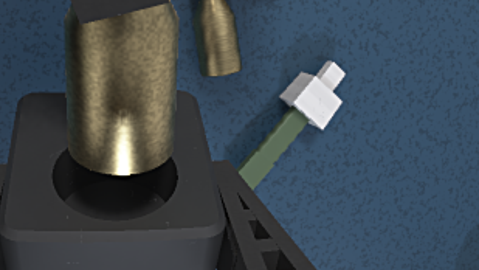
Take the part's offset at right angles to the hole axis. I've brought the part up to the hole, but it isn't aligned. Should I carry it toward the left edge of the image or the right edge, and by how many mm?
The left edge, 1 mm
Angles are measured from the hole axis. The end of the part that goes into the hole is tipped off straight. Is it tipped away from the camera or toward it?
toward
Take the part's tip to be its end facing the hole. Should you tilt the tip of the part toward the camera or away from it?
away
